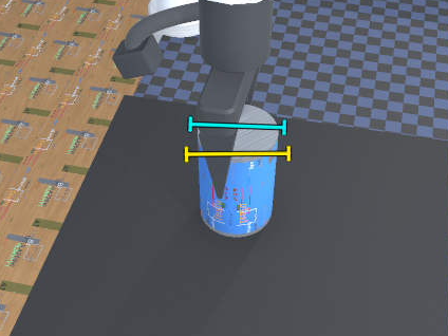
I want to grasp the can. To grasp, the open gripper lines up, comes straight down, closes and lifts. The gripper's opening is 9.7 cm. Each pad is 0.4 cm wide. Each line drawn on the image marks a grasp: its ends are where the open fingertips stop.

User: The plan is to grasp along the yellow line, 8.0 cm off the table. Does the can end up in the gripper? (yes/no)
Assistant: yes
